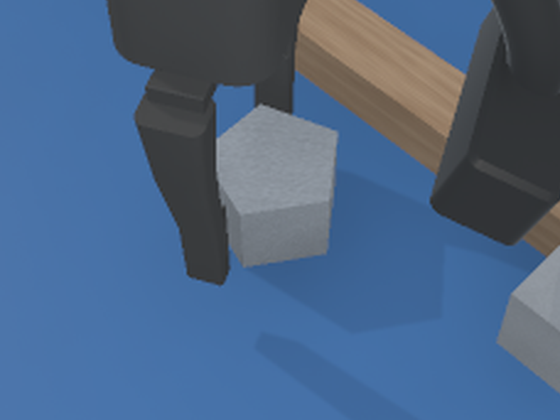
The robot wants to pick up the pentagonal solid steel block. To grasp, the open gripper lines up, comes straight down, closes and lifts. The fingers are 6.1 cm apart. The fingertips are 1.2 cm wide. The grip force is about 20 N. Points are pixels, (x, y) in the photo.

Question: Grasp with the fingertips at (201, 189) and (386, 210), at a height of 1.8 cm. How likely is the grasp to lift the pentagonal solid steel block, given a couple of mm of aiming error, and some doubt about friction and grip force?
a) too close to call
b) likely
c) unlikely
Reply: a
